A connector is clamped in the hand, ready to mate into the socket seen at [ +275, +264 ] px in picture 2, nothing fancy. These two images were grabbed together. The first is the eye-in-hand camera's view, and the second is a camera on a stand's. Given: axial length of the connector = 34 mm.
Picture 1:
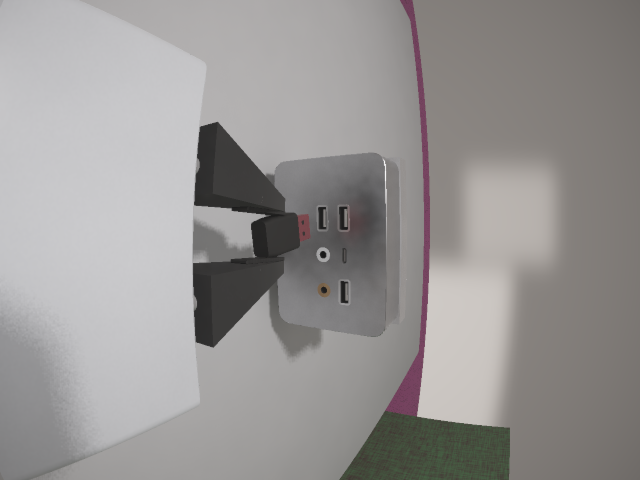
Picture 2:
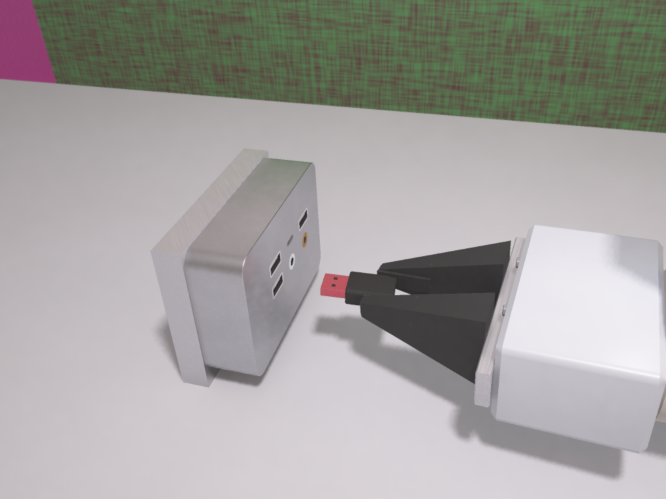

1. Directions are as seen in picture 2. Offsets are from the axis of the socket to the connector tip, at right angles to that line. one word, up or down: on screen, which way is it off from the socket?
down
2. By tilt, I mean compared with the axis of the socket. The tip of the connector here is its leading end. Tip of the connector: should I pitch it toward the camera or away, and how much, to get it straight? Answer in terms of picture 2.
Away, 7°
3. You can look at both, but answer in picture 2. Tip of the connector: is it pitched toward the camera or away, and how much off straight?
Toward, 7°
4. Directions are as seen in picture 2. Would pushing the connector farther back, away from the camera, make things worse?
Yes
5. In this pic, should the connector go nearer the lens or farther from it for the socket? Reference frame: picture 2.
Nearer
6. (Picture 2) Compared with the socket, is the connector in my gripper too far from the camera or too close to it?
It's too far from the camera.
